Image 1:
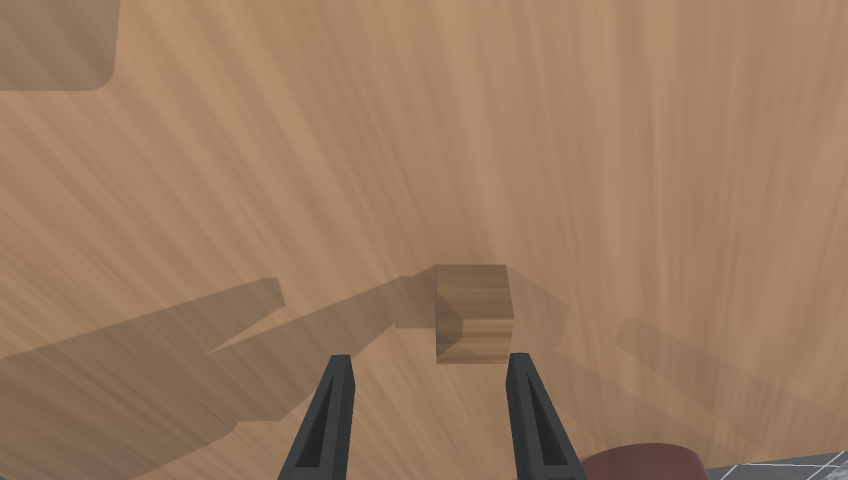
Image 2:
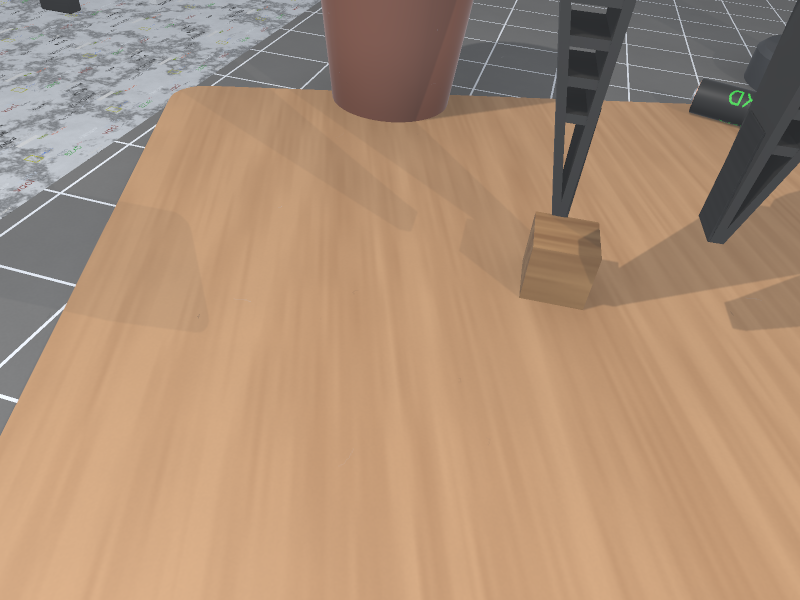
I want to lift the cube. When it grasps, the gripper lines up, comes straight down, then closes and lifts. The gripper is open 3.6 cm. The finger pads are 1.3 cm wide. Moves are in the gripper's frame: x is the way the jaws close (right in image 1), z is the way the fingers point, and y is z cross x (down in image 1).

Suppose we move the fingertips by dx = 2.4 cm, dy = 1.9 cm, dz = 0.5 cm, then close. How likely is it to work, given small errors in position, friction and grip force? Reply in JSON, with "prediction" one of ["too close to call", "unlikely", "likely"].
{"prediction": "unlikely"}

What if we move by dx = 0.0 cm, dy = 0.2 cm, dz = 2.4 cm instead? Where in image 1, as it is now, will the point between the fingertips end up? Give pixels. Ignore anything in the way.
(429, 297)
